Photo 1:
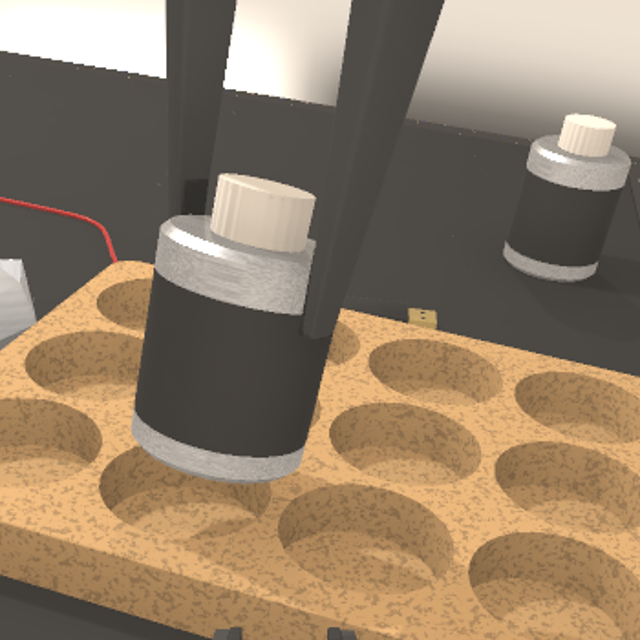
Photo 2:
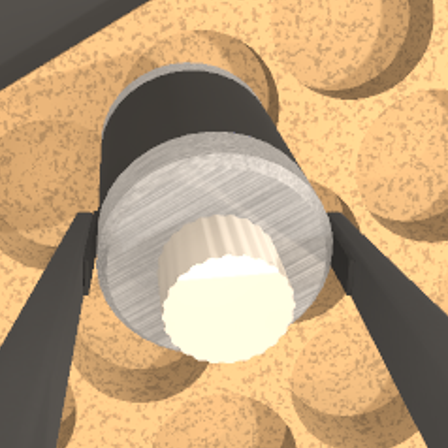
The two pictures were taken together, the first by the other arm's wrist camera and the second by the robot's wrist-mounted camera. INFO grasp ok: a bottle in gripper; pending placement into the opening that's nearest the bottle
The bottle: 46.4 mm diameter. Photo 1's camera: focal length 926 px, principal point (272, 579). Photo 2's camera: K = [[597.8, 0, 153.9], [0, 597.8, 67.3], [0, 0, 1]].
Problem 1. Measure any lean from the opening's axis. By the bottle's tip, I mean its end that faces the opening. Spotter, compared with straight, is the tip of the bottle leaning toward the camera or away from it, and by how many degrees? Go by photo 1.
Toward the camera, 10°
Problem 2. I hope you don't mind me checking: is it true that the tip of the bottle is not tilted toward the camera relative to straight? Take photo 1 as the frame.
No
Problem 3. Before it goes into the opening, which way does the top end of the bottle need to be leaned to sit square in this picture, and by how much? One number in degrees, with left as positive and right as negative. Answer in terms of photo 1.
7°
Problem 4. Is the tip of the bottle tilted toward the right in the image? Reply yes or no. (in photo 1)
no
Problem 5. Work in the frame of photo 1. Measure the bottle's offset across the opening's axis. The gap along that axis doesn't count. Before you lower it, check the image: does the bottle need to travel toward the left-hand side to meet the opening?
Yes
